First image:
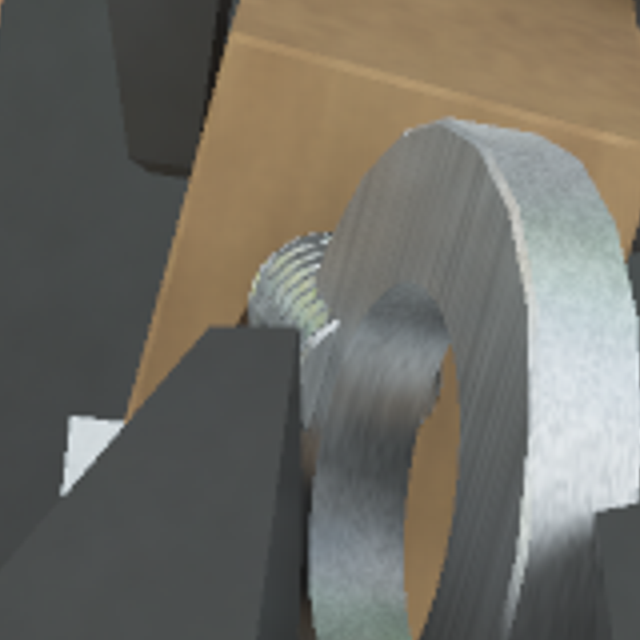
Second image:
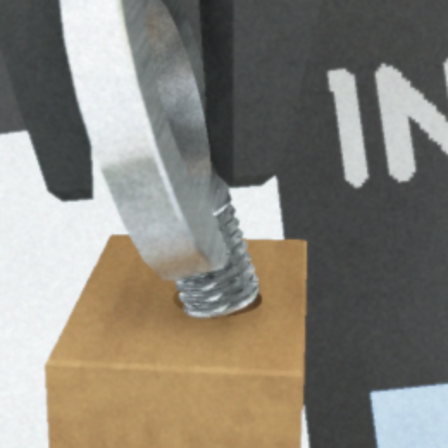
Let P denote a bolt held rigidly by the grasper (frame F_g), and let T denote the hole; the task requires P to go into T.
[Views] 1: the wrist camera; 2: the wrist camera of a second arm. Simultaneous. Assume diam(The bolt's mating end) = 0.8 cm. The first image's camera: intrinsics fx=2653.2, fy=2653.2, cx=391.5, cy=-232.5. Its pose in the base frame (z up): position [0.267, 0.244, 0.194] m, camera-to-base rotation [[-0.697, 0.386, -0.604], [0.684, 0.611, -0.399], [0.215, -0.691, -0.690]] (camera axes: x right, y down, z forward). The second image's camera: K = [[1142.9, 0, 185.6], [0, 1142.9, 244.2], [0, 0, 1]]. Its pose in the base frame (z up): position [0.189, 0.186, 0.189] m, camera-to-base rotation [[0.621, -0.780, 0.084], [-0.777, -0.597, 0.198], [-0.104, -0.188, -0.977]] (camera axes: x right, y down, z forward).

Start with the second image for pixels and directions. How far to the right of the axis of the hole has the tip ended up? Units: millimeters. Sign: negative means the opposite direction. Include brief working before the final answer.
Tip at (222, 299), hole at (217, 298)
Gap along the axis ≈ 1.4 mm
Pushed straight in, it lands at (222, 313)
Its miss has a component of 5.1 px right
Scale that way ≈ 9.97 px/mm
Offset = 5.1 / 9.97 = 0.5 mm
Answer: +0.5
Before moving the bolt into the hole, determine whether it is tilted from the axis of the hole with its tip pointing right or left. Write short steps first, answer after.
Tip at (222, 299)
20 mm back along its center line: (159, 111)
If it were straight, that would be at (224, 100)
The difference has a component of 64.1 px left
At about 10.85 px/mm, that's 64.1 / 10.85 = 5.9 mm
Its rear end leans asin(5.9 / 20) = 17° that way, so its tip points right
Answer: right
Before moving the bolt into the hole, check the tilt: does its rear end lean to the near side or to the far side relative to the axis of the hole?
near side
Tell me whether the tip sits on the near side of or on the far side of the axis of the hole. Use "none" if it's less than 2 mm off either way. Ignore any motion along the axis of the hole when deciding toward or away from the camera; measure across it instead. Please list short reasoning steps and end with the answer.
The second image: tip at (222, 299), hole at (217, 298)
The first image: tip at (318, 298), hole at (316, 354)
Let g be the gap along the axis, d the offset away from the second image's camera, and s the offset to the right in the second image
s ≈ 0.5 mm
In the second image it looks -0.2 mm out along the axis: 0.92 g + 0.39 d = -0.2
In the first image it looks -2.9 mm out along the axis: 0.43 g + 0.9 d - 0.04 s = -2.9
Solving: g = 1.4 mm, d = -3.9 mm
Answer: near side
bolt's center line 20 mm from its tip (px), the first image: (422, 479)
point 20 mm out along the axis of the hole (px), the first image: (287, 544)
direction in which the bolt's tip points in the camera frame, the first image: [-0.26, -0.22, 0.94]
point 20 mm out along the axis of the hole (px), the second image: (218, 105)
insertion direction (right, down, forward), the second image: [0.00, 0.94, 0.34]
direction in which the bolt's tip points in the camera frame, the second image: [0.30, 0.88, 0.36]
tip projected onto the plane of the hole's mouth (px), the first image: (320, 286)
